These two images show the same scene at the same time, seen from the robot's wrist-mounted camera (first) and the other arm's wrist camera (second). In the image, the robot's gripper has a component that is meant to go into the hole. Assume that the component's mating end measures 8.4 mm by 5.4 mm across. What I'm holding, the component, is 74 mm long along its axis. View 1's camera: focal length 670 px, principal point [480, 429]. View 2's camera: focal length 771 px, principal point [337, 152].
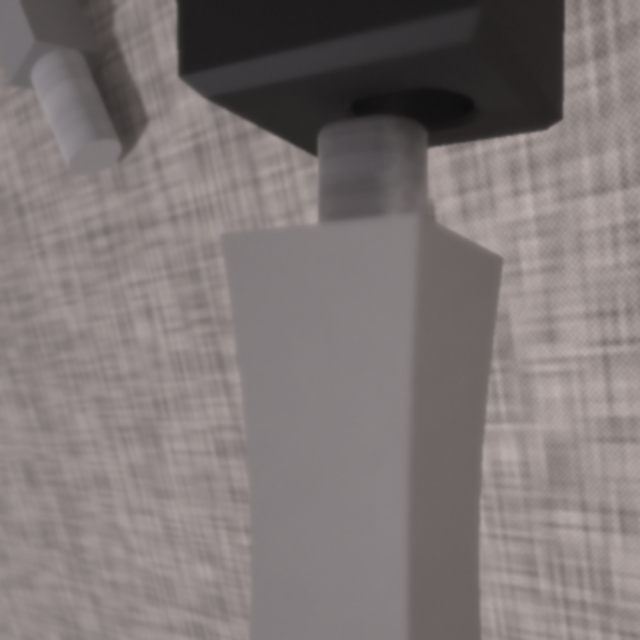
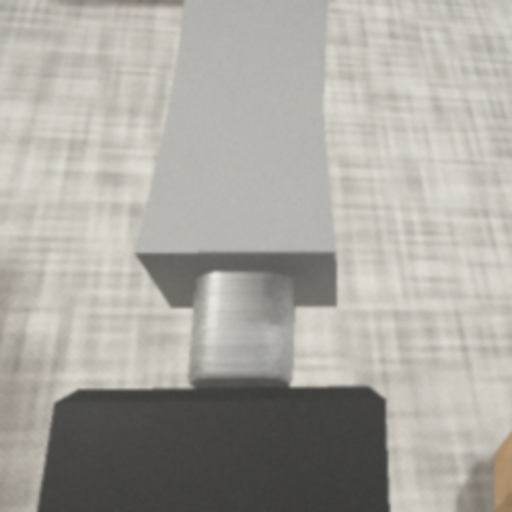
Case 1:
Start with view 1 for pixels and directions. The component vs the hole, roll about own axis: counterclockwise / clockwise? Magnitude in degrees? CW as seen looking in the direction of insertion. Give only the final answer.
0 degrees
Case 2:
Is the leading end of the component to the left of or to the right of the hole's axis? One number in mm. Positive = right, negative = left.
-3
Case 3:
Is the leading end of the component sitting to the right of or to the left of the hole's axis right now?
Left
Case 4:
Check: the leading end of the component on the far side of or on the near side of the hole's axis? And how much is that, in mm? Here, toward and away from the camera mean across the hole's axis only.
0 mm
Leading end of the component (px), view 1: [373, 131]
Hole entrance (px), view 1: [412, 113]
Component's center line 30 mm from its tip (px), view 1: [372, 531]
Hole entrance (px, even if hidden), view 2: [210, 407]
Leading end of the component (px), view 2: [240, 384]
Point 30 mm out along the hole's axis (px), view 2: [230, 92]
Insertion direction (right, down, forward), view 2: [0.01, 0.88, -0.47]
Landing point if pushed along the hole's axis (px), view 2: [239, 404]
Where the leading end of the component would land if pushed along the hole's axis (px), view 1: [372, 111]
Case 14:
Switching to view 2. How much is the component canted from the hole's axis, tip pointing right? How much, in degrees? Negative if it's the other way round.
0
